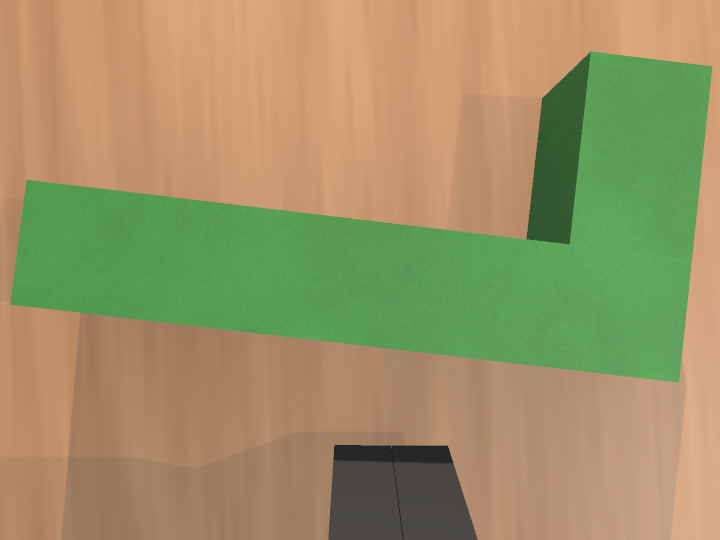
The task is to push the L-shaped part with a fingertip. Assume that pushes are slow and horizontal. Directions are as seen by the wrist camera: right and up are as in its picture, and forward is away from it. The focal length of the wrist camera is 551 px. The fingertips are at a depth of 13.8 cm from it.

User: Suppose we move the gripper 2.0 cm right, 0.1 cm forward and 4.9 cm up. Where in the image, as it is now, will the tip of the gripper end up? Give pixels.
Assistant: (470, 272)

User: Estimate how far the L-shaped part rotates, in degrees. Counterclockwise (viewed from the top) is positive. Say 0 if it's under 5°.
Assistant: 8
